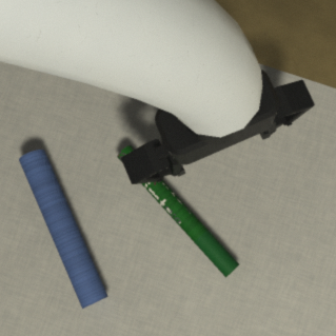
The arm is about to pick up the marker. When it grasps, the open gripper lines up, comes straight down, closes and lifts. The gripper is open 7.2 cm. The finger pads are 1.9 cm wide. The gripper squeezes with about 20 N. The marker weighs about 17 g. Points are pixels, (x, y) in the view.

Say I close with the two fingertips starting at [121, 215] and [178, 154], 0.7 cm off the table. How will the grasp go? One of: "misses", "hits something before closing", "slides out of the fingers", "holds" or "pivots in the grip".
holds
